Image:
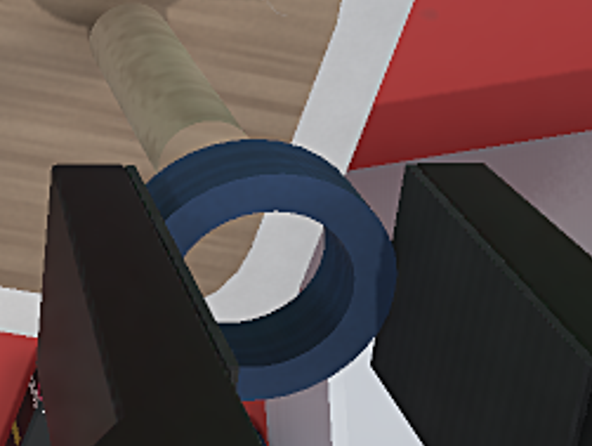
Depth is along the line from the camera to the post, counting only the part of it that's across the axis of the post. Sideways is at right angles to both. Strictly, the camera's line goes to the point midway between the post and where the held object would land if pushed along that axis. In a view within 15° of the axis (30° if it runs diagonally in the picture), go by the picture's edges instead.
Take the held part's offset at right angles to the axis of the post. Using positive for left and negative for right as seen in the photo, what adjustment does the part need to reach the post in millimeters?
-2 mm
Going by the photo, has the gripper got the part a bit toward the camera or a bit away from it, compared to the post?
A bit away from the camera, 2 mm.
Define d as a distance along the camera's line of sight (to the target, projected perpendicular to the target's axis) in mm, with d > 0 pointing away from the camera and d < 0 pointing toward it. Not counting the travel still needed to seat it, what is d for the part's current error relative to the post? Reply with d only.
2
